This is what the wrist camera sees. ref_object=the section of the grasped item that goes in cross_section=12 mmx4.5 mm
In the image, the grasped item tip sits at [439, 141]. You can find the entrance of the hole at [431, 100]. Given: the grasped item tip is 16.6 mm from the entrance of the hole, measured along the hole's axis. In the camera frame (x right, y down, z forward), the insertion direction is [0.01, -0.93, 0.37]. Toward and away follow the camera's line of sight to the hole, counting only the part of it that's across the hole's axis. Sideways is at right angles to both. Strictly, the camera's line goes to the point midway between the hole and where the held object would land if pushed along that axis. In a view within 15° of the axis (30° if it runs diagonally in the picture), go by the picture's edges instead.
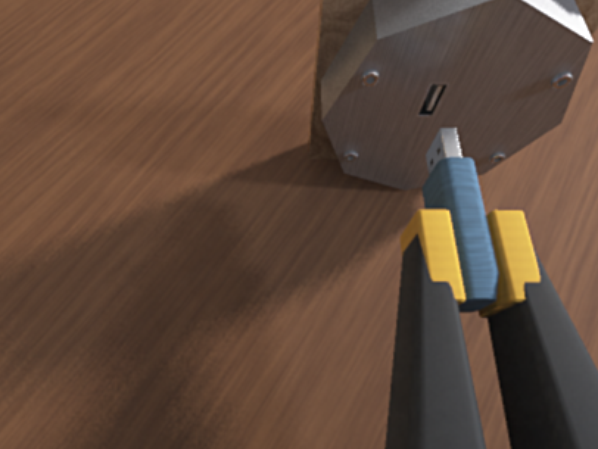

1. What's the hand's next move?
It's lined up and straight, so slide it straight in.
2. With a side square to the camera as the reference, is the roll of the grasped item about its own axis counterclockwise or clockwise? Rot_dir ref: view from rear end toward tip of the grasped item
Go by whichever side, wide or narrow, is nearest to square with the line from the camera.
Clockwise
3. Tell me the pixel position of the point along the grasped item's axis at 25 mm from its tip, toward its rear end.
[453, 213]
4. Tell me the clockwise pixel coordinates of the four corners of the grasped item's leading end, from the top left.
[440, 127], [456, 127], [439, 154], [425, 154]
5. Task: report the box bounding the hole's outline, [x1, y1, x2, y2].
[417, 84, 447, 115]
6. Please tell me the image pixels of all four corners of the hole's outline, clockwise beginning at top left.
[431, 84], [447, 84], [432, 115], [417, 115]
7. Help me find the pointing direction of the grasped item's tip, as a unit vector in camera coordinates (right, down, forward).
[0.01, -0.93, 0.37]
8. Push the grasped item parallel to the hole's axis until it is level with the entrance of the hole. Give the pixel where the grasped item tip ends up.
[432, 100]
